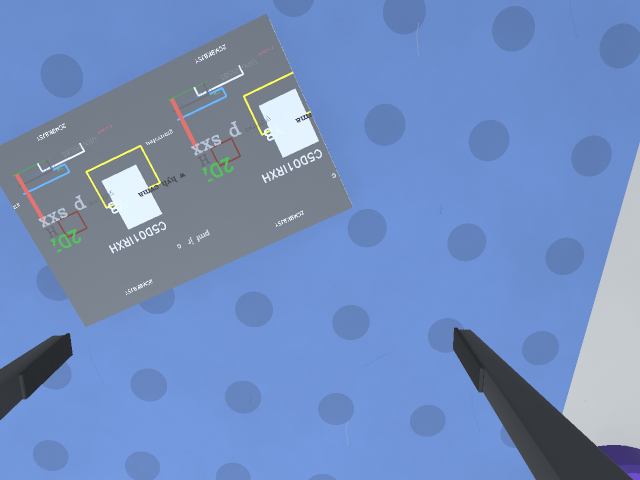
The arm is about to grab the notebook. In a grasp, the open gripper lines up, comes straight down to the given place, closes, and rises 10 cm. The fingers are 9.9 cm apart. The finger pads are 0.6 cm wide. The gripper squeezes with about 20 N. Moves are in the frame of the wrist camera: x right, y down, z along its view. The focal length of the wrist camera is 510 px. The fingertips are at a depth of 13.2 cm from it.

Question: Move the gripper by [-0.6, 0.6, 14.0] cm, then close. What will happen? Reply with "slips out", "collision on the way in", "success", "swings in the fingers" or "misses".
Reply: misses
